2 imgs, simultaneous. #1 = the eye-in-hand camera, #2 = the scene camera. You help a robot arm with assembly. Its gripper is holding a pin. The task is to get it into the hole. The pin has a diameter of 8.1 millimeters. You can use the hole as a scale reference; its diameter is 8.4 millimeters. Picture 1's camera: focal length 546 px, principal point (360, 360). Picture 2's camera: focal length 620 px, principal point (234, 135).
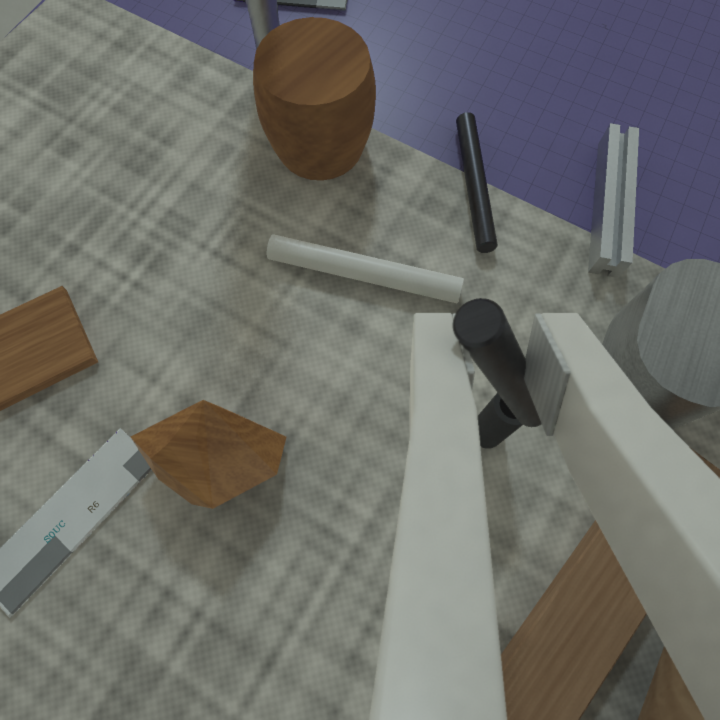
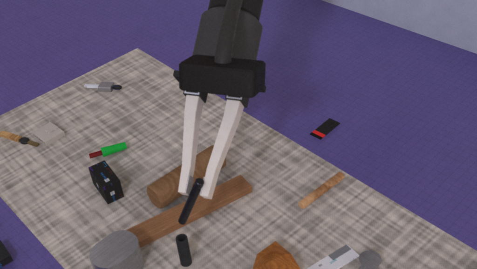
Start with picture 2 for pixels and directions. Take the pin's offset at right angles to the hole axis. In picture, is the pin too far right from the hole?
Yes
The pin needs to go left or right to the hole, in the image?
Left
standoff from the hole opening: 17.1 mm
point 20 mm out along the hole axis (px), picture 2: (178, 224)
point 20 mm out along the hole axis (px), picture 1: (535, 384)
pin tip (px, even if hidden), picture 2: (182, 221)
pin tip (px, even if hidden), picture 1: (532, 411)
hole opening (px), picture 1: (514, 404)
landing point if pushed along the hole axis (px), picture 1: (514, 426)
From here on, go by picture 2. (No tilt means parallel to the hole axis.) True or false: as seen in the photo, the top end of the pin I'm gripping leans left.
False
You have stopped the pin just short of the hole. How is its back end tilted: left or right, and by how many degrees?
Right, 21°
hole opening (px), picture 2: (181, 238)
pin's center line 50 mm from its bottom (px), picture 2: (196, 190)
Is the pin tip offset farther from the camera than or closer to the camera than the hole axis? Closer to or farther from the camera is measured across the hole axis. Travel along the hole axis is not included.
farther
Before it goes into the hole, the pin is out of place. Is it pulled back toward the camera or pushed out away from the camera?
Pushed out
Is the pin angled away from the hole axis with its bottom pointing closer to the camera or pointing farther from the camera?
farther
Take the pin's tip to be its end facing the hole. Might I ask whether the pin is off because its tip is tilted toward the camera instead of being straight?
No
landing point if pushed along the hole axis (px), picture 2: (184, 233)
